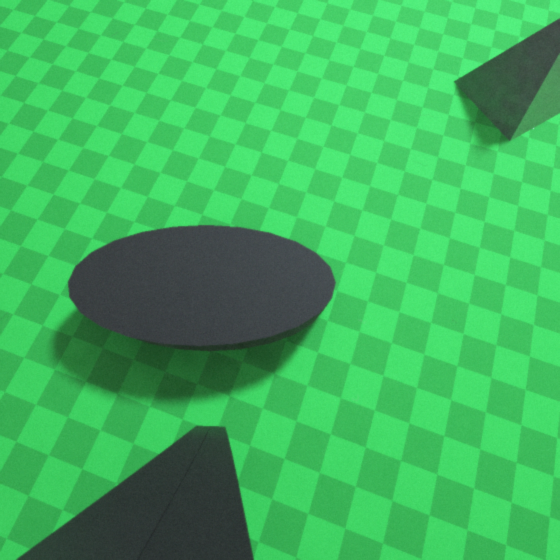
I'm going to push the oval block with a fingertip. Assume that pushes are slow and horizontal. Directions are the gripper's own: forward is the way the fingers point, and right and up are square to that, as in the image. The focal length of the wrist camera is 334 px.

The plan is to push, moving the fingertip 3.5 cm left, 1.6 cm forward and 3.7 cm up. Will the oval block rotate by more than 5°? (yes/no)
yes

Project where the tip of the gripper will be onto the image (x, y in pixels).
(123, 305)

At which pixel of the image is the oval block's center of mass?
(208, 289)

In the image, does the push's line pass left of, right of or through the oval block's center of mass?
Left of it
